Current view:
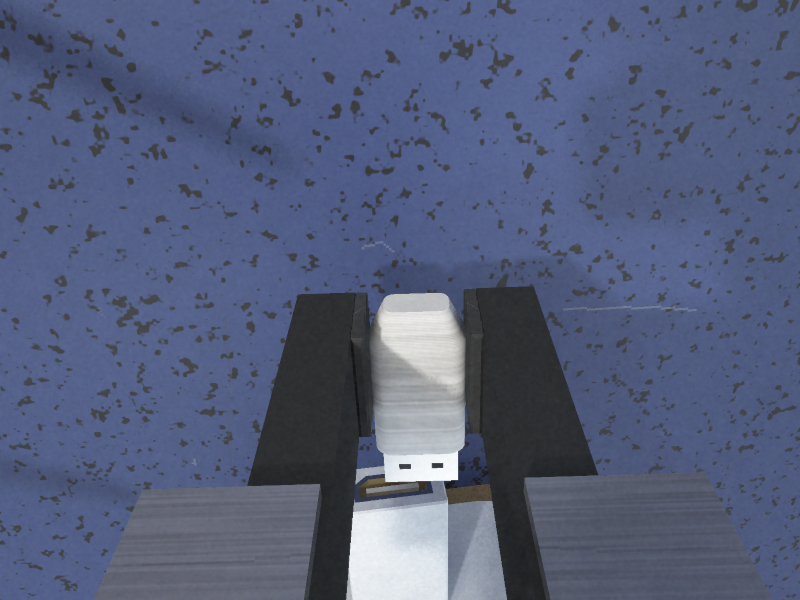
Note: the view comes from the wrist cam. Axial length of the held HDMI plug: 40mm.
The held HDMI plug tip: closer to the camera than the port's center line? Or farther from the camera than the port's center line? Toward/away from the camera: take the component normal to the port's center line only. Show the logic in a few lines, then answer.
Leading end at (421, 473), port at (392, 485)
Gap along the axis ≈ 10.0 mm
Pushed straight in, it lands at (422, 508)
Its miss has a component of 24.4 px closer to the camera
Scale that way ≈ 3.74 px/mm
Offset = 24.4 / 3.74 = 6.5 mm
Final answer: Closer

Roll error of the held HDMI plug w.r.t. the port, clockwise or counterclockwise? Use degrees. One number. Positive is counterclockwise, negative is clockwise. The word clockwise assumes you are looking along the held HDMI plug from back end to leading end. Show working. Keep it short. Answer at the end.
Across its leading end, its midline runs from (385, 474) to (457, 472)
Matched to the port, that would run from (386, 477) to (456, 469)
So it's rolled about 7° clockwise
Final answer: -7

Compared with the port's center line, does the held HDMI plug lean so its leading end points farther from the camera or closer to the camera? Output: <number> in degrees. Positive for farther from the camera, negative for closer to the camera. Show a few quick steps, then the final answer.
Leading end at (421, 473)
30 mm back along its center line: (417, 349)
If it were straight, that would be at (417, 349)
The difference has a component of 0.0 px farther from the camera
At about 3.43 px/mm, that's 0.0 / 3.43 = 0.0 mm
Its back end leans asin(0.0 / 30) = 0° that way
Final answer: 0

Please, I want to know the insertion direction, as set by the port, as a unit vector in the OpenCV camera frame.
[0.03, 0.85, 0.52]

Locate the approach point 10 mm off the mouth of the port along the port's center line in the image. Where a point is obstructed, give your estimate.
(390, 450)

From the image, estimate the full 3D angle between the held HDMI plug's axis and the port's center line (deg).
0
